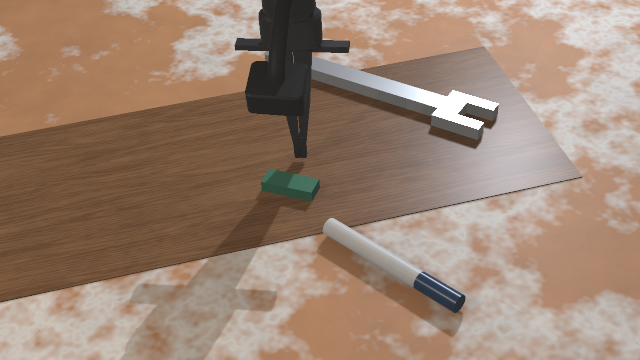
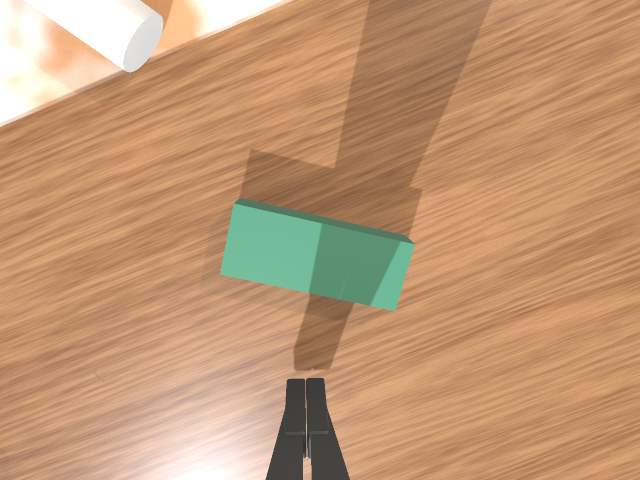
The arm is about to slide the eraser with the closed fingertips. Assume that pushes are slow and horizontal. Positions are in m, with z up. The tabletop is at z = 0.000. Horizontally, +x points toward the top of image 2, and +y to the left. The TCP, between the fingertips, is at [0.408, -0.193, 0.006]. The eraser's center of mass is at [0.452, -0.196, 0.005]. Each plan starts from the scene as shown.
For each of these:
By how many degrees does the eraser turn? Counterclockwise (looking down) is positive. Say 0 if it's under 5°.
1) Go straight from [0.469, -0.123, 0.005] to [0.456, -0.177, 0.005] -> 0
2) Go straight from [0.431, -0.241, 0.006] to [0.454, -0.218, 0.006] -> 15
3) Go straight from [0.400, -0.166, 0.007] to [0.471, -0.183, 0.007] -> -51
